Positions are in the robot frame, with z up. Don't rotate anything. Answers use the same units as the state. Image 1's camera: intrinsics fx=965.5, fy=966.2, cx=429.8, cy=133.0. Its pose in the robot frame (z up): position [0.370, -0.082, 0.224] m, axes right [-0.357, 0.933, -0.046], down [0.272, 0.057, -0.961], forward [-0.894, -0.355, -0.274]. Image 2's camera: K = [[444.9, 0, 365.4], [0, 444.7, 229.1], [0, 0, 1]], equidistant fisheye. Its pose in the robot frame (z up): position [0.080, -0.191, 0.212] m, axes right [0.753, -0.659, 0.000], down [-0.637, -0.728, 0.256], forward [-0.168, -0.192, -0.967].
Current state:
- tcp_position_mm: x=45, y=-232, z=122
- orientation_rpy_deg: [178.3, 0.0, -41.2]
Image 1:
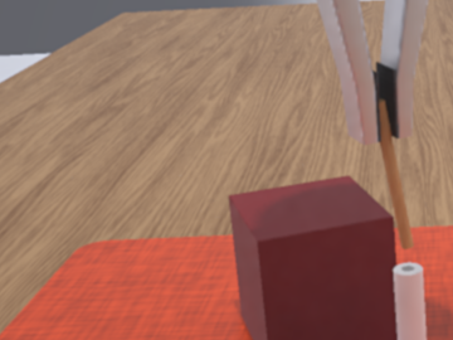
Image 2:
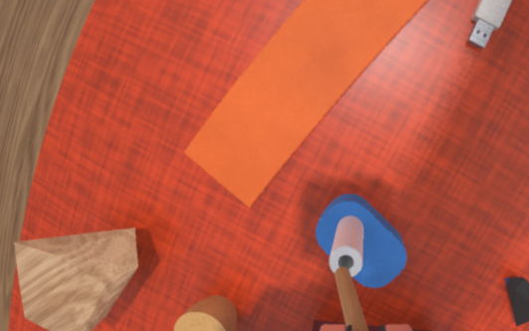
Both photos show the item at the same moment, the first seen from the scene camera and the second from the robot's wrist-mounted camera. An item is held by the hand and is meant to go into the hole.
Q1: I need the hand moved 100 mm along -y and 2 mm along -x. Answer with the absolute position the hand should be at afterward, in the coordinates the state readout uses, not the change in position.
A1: x=43, y=-332, z=122

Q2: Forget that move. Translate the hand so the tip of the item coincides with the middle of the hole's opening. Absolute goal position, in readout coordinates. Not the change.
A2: x=46, y=-232, z=113

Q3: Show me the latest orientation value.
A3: [178.3, 0.0, -41.2]
